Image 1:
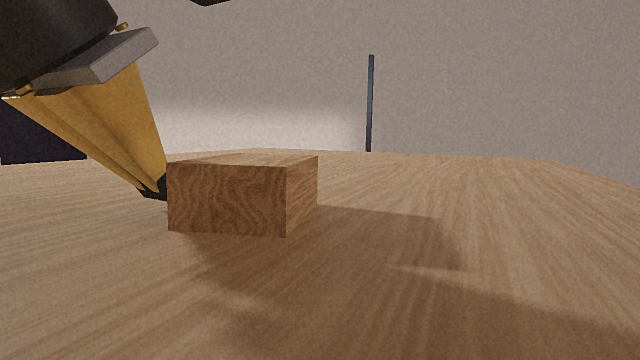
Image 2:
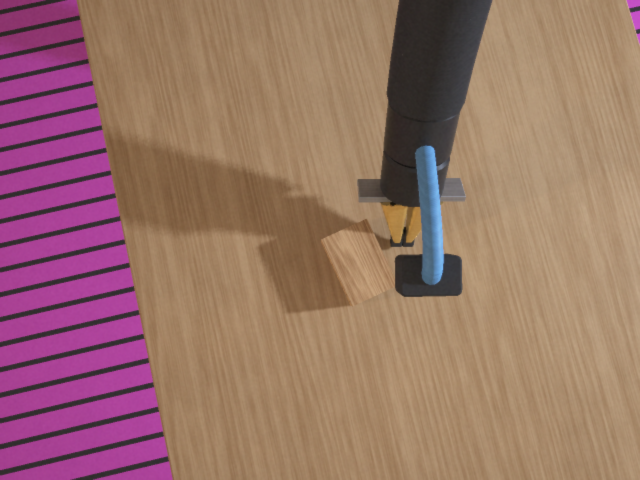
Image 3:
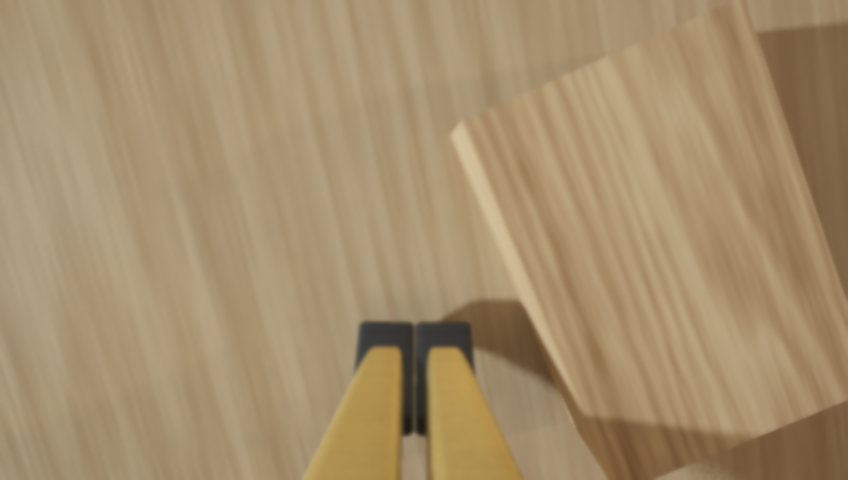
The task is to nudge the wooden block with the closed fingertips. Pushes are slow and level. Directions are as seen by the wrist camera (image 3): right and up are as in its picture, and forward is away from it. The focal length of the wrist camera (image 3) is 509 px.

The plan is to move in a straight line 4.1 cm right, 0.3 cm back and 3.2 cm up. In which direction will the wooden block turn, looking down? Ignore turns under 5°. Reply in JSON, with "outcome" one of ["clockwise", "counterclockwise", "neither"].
{"outcome": "clockwise"}
